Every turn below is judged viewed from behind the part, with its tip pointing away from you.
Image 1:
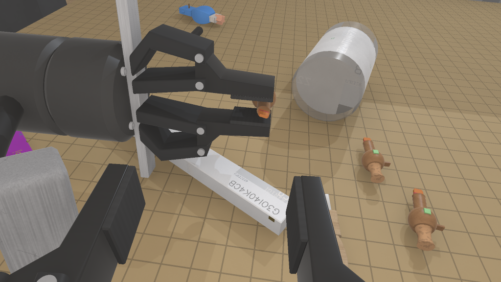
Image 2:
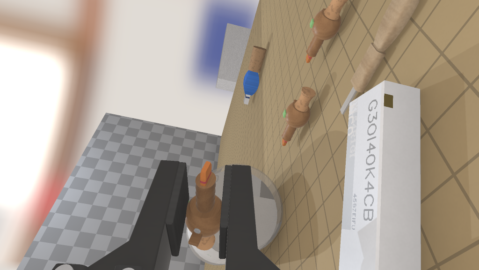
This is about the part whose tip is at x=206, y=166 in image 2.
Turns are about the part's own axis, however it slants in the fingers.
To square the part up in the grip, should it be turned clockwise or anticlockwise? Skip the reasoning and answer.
Clockwise
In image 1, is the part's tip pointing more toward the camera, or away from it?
Toward
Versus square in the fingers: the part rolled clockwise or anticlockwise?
Anticlockwise
